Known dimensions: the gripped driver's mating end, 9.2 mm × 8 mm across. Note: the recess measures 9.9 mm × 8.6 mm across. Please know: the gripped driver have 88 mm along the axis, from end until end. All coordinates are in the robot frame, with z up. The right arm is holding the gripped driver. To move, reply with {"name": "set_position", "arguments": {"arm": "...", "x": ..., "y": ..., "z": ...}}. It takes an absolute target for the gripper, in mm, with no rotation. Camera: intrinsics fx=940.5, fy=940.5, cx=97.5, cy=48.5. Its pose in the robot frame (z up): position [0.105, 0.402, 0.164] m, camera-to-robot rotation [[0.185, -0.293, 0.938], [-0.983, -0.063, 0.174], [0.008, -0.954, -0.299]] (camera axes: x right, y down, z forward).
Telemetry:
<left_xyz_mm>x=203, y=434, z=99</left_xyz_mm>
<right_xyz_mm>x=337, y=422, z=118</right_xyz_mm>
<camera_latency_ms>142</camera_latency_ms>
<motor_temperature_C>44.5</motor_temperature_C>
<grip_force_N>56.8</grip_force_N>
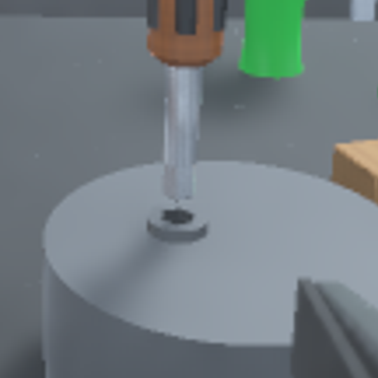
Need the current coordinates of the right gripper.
x=337, y=422, z=118
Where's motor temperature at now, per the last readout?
44.5 C
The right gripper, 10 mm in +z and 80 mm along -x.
{"name": "set_position", "arguments": {"arm": "right", "x": 257, "y": 422, "z": 128}}
